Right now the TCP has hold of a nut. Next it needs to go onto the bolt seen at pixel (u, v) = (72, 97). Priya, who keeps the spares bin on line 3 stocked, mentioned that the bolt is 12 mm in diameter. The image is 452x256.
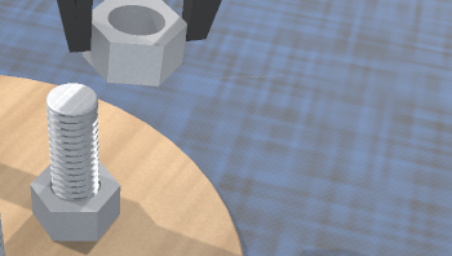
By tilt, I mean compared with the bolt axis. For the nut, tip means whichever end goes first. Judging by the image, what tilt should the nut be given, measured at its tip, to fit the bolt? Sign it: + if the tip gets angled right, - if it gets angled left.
4°

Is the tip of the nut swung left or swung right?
It's swung left.

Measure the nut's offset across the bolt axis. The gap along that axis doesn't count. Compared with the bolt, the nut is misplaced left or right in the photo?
Right

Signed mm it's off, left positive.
-13.5 mm

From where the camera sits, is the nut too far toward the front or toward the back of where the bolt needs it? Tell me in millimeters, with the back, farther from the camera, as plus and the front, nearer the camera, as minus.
+4.3 mm
